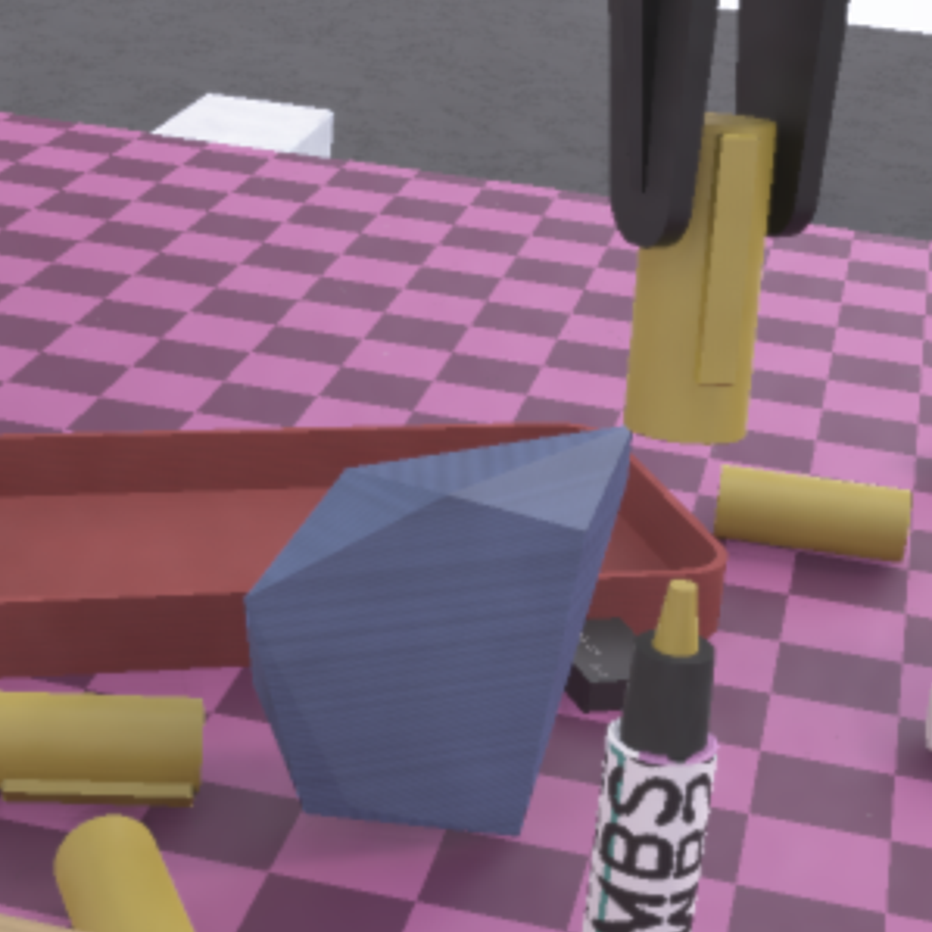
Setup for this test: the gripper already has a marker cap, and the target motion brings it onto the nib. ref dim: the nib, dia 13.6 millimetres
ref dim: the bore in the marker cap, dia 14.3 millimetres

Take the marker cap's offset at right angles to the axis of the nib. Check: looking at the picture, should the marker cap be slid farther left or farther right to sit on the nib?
Farther right
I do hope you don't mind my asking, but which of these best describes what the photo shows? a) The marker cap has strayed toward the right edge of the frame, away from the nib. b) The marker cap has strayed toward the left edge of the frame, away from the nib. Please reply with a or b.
b
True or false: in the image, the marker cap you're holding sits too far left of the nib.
True
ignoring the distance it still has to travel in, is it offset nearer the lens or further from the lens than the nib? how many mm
further from the lens, 3.4 mm
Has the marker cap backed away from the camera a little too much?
Yes
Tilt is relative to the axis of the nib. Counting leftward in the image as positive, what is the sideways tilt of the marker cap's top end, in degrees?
2°
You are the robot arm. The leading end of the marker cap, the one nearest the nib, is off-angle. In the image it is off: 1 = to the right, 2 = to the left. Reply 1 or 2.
1
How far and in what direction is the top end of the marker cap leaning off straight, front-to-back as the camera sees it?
7° away from the camera
